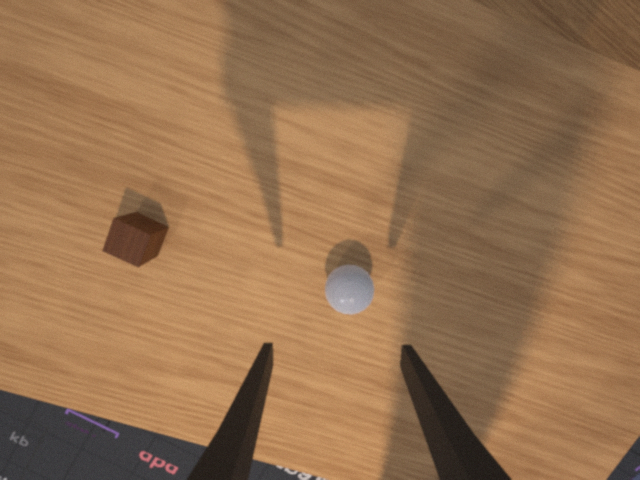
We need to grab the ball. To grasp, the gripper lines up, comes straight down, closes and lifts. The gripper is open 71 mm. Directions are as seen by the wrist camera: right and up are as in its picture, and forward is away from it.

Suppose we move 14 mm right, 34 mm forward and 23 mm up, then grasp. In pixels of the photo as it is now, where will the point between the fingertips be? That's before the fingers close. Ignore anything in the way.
(354, 300)

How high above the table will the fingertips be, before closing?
35 mm

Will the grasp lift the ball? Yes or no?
No

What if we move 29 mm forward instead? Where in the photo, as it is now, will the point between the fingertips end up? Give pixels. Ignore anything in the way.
(334, 337)

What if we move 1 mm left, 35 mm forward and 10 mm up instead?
(332, 319)

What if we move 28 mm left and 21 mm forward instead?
(289, 341)

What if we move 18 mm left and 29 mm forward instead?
(307, 337)

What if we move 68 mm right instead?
(459, 353)

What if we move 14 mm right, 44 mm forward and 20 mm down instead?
(352, 358)

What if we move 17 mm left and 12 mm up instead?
(307, 332)

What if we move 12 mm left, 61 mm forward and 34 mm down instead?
(316, 368)
